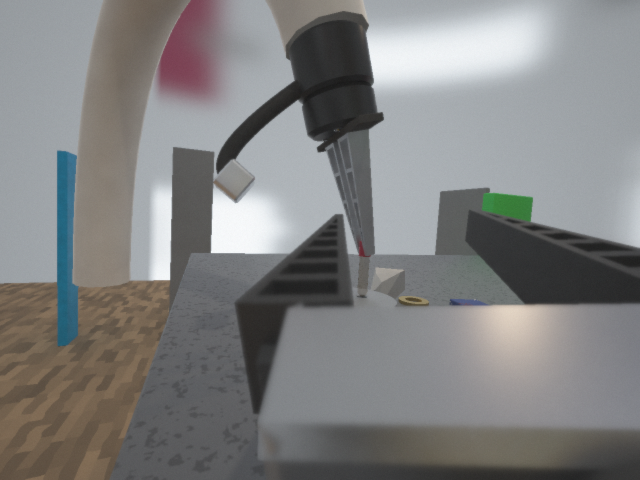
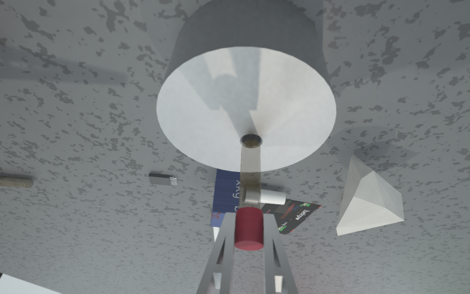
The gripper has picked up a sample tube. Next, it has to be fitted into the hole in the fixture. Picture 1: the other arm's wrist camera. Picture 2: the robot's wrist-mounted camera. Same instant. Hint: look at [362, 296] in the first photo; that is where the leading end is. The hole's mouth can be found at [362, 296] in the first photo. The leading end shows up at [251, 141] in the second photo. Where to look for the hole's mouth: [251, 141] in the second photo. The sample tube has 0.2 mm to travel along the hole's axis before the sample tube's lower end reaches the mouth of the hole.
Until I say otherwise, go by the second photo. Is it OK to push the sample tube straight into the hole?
Yes. It's lined up and straight, so push it straight in.
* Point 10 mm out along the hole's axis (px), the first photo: [362, 285]
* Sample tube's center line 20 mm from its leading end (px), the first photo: [363, 275]
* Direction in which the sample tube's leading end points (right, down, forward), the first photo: [-0.06, 1.00, 0.07]
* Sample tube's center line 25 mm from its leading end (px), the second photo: [250, 184]
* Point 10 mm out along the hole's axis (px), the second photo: [250, 157]
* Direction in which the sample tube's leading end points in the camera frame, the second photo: [0.06, -0.79, 0.61]
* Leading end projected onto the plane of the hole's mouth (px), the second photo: [251, 141]
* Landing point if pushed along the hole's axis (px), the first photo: [362, 296]
